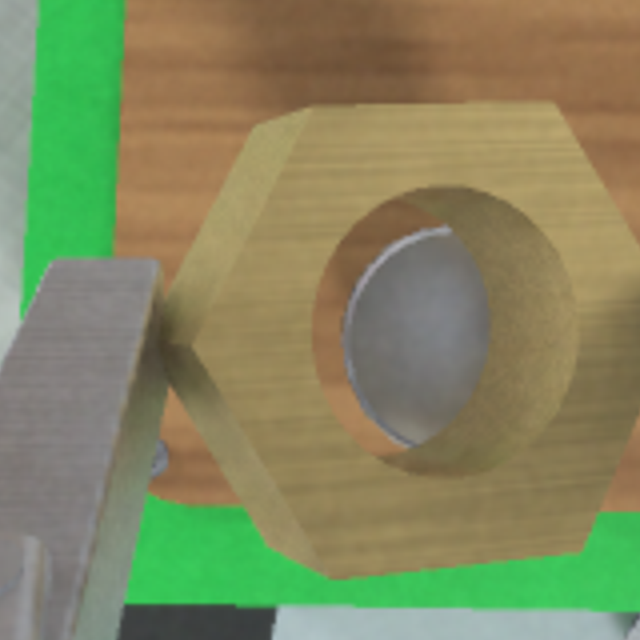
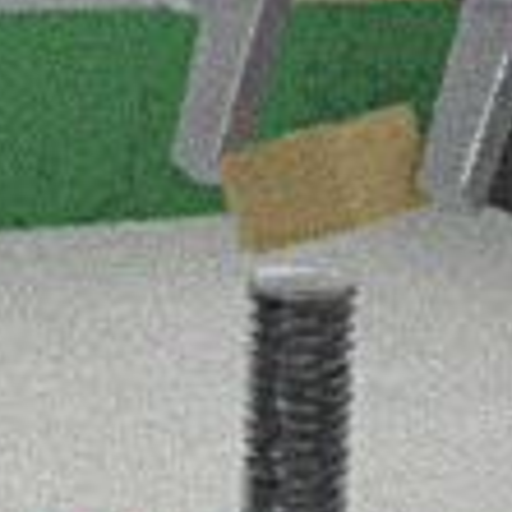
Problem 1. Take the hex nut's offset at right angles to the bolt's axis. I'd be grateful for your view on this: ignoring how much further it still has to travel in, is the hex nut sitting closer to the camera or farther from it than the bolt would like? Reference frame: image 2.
closer
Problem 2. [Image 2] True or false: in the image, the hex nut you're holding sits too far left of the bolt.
False
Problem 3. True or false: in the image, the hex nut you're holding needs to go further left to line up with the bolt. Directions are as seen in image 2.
True
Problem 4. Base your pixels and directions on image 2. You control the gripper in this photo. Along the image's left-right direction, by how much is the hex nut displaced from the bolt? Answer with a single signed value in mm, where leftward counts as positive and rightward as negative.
-5.7 mm
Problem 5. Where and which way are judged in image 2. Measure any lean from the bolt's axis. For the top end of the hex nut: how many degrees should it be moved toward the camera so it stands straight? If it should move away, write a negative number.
+9°
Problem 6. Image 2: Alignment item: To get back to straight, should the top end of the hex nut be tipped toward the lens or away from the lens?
The top end should be tipped 9° toward the lens.
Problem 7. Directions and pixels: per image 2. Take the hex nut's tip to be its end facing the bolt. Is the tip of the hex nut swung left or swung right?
It's swung right.
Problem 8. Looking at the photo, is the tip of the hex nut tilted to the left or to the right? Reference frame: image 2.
To the right.
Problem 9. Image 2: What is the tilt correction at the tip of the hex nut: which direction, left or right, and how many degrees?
Left, 18°
